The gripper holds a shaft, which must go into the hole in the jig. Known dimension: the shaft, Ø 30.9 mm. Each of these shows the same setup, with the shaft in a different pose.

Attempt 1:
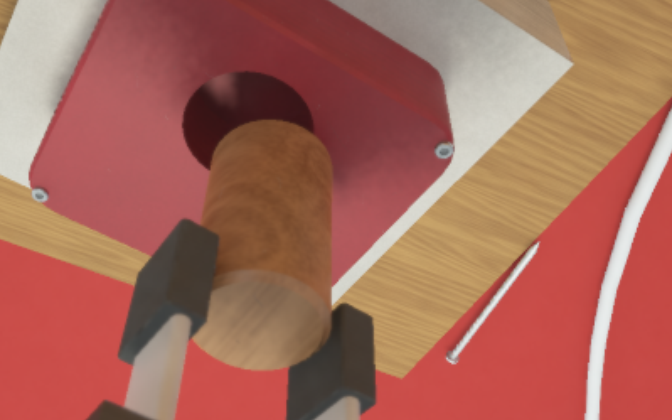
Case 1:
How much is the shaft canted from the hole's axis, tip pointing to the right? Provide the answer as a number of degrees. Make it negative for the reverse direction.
0
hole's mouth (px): (247, 130)
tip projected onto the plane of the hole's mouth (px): (272, 163)
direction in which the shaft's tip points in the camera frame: [0.07, -0.71, 0.70]

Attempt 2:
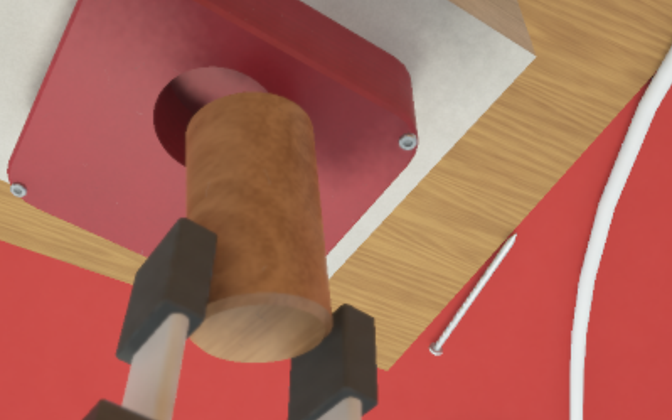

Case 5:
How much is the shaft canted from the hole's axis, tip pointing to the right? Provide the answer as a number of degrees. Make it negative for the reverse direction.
-9
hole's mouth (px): (216, 124)
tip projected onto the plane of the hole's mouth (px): (252, 111)
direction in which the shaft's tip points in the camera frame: [-0.04, -0.87, 0.49]

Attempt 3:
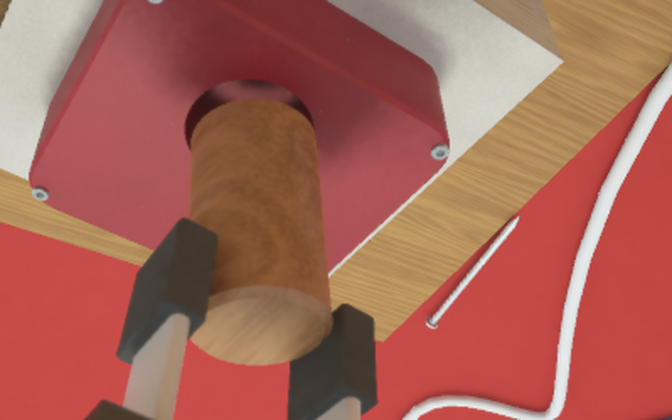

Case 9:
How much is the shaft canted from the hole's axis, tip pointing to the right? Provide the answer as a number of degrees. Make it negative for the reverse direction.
-3
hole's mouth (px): (249, 133)
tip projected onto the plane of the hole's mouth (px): (254, 128)
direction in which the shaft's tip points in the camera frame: [-0.02, -0.83, 0.55]
